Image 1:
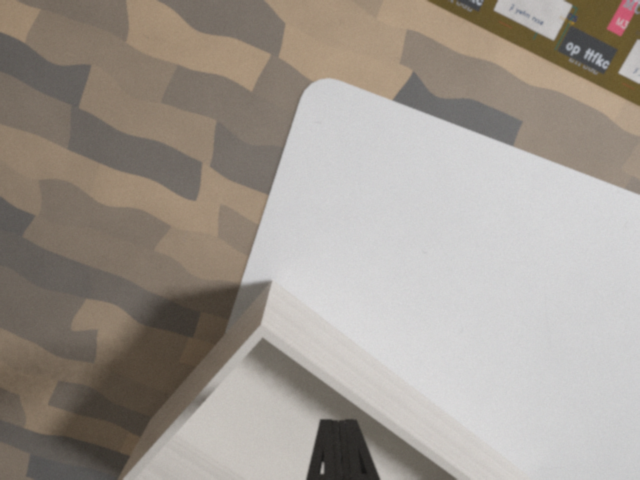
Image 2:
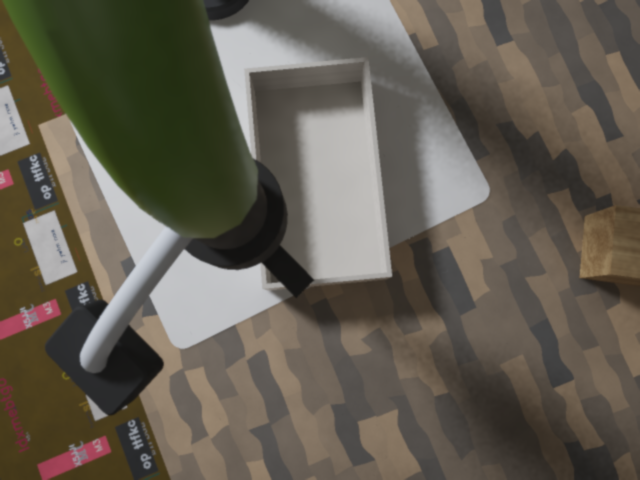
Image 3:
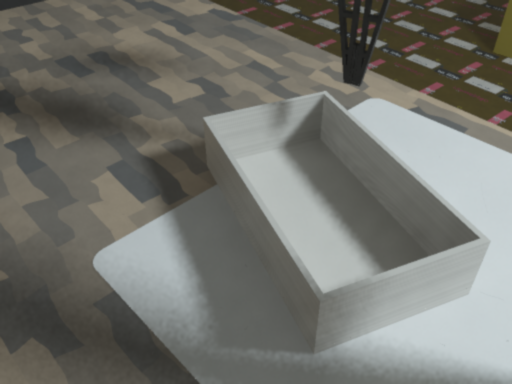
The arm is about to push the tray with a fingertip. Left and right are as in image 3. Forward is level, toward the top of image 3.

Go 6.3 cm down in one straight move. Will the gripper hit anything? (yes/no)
yes
